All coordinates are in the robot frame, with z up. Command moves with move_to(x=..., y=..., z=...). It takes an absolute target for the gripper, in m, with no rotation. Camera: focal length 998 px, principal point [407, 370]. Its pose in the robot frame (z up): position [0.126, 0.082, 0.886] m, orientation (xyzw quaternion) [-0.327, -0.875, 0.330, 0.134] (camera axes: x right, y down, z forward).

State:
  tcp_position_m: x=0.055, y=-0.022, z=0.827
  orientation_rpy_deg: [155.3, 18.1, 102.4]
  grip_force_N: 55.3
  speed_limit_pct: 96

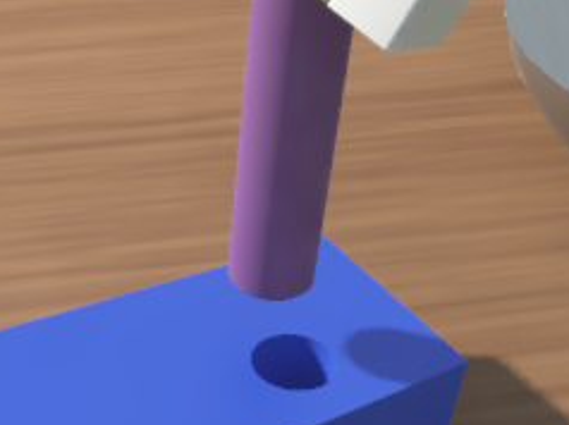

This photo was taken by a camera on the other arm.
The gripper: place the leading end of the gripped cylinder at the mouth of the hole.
move_to(x=0.058, y=-0.012, z=0.817)
